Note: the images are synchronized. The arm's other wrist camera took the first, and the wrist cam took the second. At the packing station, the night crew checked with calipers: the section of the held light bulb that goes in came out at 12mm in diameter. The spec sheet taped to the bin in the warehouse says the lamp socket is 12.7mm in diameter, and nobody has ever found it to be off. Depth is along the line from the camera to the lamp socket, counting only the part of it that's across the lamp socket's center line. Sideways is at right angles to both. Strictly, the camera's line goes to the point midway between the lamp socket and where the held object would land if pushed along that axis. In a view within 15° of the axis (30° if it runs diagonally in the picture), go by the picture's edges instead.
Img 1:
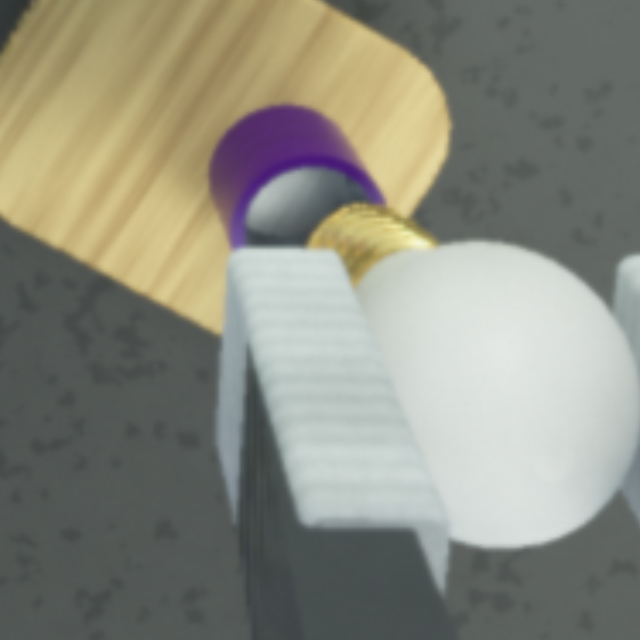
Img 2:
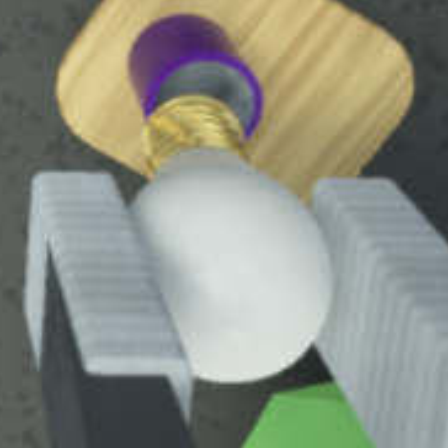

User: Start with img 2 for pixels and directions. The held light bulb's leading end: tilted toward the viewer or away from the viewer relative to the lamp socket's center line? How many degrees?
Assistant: 2 deg toward
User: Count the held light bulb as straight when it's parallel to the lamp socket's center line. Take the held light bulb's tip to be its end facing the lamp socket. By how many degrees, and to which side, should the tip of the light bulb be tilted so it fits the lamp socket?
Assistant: 8° to the left
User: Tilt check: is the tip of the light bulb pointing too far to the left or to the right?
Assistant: right
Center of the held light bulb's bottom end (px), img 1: (362, 263)
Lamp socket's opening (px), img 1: (310, 230)
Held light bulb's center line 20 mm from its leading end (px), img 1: (455, 358)
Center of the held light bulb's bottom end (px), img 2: (192, 134)
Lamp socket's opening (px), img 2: (203, 106)
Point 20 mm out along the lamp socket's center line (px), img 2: (245, 185)
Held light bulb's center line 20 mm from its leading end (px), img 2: (213, 235)
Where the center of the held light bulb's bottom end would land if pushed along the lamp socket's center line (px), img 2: (179, 107)
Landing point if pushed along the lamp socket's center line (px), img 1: (343, 227)
